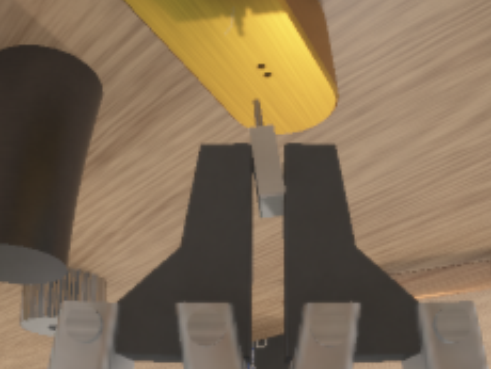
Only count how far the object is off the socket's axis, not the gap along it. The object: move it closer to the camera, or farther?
Farther
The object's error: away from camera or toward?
Toward the camera.
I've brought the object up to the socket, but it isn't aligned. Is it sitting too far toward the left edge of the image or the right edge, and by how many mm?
The left edge, 2 mm
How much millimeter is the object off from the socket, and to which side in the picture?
2 mm to the left
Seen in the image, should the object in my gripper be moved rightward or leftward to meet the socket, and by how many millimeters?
Rightward, 2 mm
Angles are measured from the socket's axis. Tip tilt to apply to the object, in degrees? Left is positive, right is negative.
-4°
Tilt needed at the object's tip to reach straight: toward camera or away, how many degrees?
Toward, 5°
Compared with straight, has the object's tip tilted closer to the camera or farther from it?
Farther from the camera.
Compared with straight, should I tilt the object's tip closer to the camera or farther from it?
Closer to the camera.
